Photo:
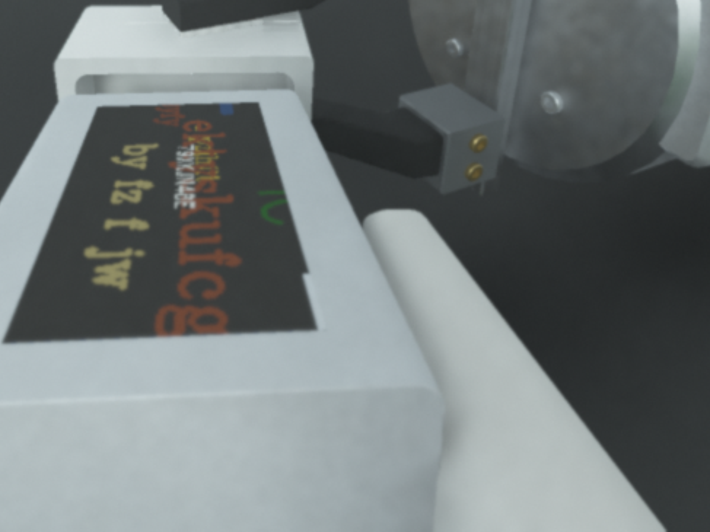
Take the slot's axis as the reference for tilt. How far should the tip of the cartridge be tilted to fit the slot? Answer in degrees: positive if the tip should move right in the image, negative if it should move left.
+2°
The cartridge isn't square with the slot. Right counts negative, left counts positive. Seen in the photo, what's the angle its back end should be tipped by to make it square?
2°
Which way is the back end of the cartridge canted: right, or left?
It's canted right.
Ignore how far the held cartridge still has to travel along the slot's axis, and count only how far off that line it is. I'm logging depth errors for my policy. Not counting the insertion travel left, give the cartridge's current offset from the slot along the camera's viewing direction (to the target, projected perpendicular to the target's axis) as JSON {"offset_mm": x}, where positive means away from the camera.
{"offset_mm": -4.1}
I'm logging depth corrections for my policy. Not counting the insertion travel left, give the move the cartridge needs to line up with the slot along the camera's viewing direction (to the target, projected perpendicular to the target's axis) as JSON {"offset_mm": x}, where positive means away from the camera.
{"offset_mm": 4.1}
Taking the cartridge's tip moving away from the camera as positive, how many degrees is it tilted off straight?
10°
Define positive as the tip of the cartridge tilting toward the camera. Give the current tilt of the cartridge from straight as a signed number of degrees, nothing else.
-10
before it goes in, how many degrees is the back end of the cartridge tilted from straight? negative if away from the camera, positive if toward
+10°
